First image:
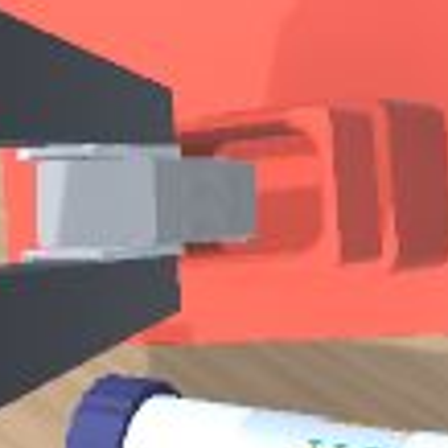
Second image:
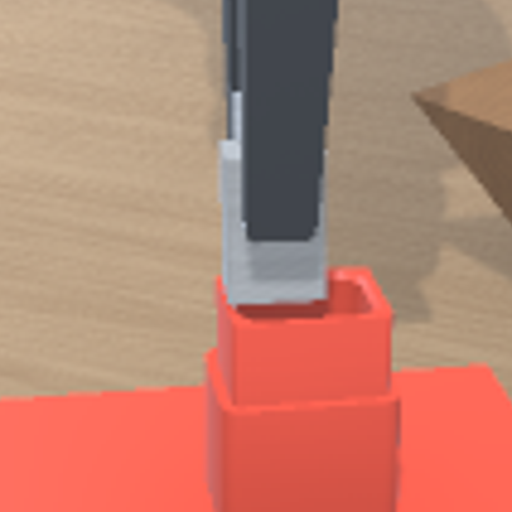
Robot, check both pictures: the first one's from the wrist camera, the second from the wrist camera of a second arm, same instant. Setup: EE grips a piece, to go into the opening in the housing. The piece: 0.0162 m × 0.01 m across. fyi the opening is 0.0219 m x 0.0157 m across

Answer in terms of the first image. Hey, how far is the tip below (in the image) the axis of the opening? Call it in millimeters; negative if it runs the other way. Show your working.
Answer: Tip at [200, 201], opening at [239, 195]
Gap along the axis ≈ 1.5 mm
Pushed straight in, it lands at [206, 201]
Its miss has a component of 5.2 px toward the bottom of the picture
Scale that way ≈ 7.77 px/mm
Offset = 5.2 / 7.77 = 0.7 mm
=> 0.7
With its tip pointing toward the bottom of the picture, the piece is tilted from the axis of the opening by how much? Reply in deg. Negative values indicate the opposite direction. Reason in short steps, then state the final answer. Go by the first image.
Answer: Tip at [200, 201]
20 mm back along its center line: [117, 202]
If it were straight, that would be at [120, 204]
The difference has a component of 1.9 px toward the top of the picture
At about 8.55 px/mm, that's 1.9 / 8.55 = 0.2 mm
Its back end leans asin(0.2 / 20) = 1° that way, so its tip points toward the bottom of the picture
=> 1
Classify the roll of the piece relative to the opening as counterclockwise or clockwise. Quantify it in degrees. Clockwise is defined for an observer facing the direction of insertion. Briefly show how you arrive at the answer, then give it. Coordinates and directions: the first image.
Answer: Across its tip, its midline runs from [199, 162] to [201, 240]
Matched to the opening, that would run from [198, 162] to [203, 240]
So it's rolled about 3° clockwise
=> 3 degrees clockwise
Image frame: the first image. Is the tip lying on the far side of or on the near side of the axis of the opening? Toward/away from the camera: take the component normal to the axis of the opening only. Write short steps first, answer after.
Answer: The first image: tip at [200, 201], opening at [239, 195]
The second image: tip at [274, 290], opening at [302, 295]
Let g be the gap along the axis, d the offset away from the first image's camera, and s the offset downward in the first image
s ≈ 0.7 mm
In the first image it looks 5.0 mm out along the axis: 0.45 g + 0.89 d = 5.0
In the second image it looks 0.8 mm out along the axis: 0.91 g - 0.06 d - 0.41 s = 0.8
Solving: g = 1.5 mm, d = 4.9 mm
=> far side
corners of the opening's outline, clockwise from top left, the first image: [160, 142], [313, 124], [322, 250], [169, 261]
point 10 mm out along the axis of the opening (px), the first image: [202, 196]
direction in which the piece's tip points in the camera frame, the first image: [0.51, -0.04, 0.86]
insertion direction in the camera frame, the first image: [0.50, -0.05, 0.87]
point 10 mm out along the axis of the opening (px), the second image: [303, 239]
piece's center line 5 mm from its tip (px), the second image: [274, 262]
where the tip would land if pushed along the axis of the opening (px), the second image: [274, 298]
